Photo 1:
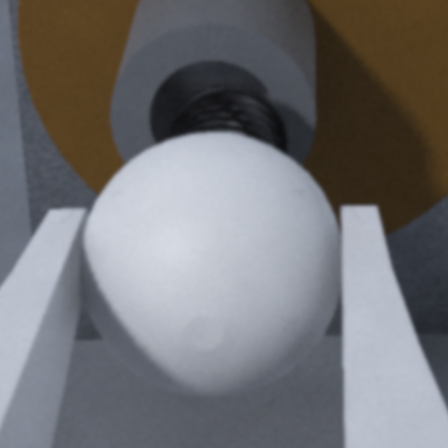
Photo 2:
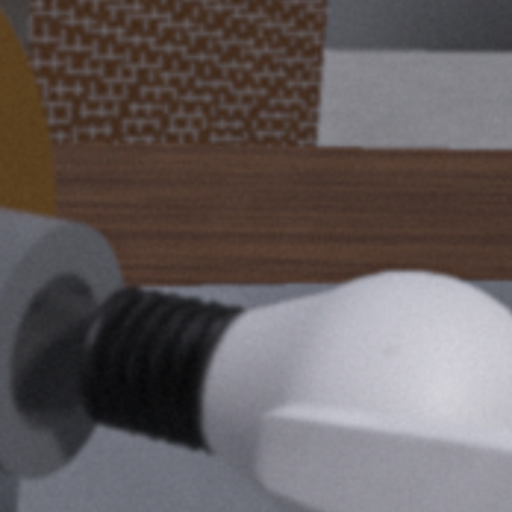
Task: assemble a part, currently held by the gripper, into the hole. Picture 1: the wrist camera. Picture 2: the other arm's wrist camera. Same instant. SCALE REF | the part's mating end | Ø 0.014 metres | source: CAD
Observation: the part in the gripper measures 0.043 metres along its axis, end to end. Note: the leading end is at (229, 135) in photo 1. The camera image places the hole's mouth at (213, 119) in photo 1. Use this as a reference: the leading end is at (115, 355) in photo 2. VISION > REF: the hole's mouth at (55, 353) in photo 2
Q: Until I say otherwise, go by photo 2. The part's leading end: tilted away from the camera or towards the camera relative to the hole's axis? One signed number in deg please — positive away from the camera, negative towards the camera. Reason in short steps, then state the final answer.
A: Leading end at (115, 355)
20 mm back along its center line: (300, 398)
If it were straight, that would be at (301, 396)
The difference has a component of 0.9 px towards the camera
At about 4.88 px/mm, that's 0.9 / 4.88 = 0.2 mm
Its tail end leans asin(0.2 / 20) = 1° that way, so its leading end points away from the camera
Answer: +1

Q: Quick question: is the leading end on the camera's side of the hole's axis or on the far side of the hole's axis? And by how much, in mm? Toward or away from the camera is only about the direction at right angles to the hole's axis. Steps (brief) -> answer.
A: Photo 2: leading end at (115, 355), hole at (55, 353)
Photo 1: leading end at (229, 135), hole at (213, 119)
Let g be the gap along the axis, d the offset away from photo 2's camera, and s the offset downward in photo 2
s ≈ -1.0 mm
In photo 2 it looks 5.5 mm out along the axis: 0.85 g + 0.53 d = 5.5
In photo 1 it looks 2.1 mm across the axis (right is positive): 0.98 d - 0.2 s = 2.1
Solving: g = 5.3 mm, d = 1.9 mm
Answer: far side, 1.9 mm

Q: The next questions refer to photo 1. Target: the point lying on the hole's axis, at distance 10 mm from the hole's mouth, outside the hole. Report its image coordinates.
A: (208, 155)

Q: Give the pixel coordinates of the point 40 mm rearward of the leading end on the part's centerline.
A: (205, 315)

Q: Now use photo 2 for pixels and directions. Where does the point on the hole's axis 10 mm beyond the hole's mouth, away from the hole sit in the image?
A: (145, 373)

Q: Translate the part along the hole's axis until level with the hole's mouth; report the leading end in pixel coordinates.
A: (68, 345)

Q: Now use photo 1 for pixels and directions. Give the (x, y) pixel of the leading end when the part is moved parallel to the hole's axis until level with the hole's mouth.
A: (231, 117)
